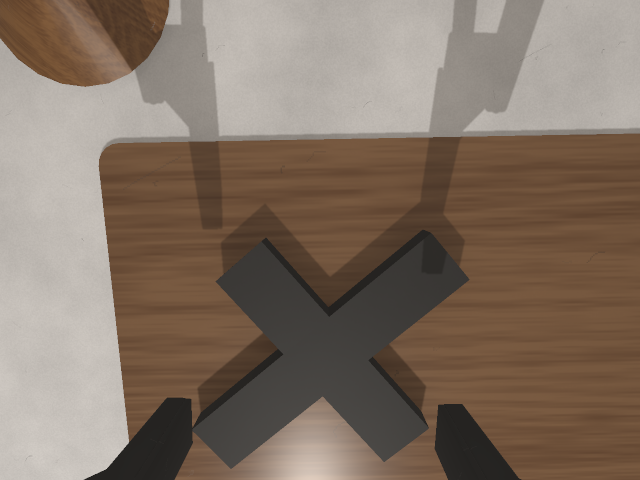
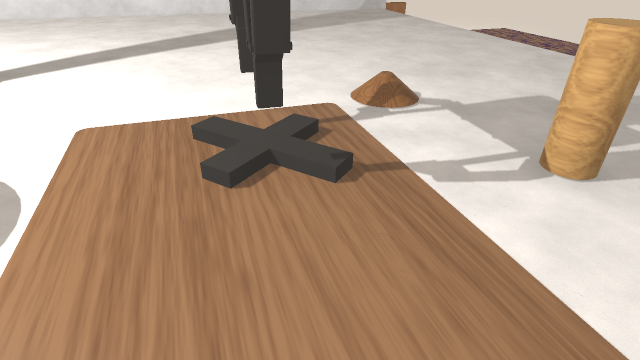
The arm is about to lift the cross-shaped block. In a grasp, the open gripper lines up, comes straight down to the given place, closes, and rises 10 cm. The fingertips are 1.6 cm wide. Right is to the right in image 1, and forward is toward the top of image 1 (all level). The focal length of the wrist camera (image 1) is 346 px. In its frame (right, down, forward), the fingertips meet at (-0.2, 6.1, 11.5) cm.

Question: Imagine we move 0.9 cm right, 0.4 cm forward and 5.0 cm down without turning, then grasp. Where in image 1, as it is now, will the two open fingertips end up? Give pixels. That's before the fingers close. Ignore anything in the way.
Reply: (249, 343) and (420, 347)

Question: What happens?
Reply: It's held firmly, and lifts cleanly.
